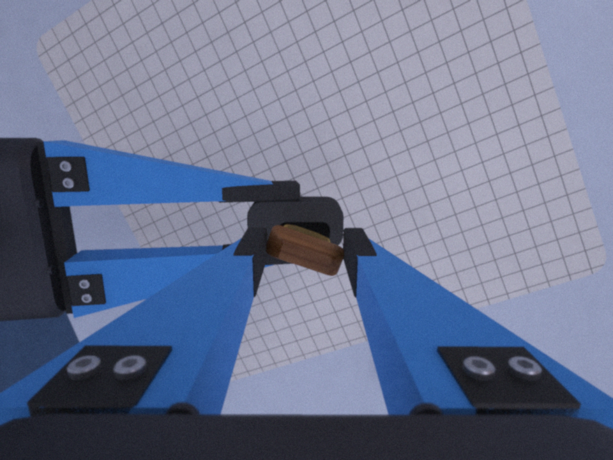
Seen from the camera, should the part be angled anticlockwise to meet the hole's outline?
Yes
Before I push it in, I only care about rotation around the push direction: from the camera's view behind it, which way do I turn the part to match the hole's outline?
Counterclockwise
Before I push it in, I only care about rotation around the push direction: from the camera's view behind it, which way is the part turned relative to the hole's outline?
Clockwise
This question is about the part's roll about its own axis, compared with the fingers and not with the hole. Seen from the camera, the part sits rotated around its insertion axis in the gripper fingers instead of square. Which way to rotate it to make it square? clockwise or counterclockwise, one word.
counterclockwise
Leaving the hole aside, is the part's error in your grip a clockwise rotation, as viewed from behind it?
Yes
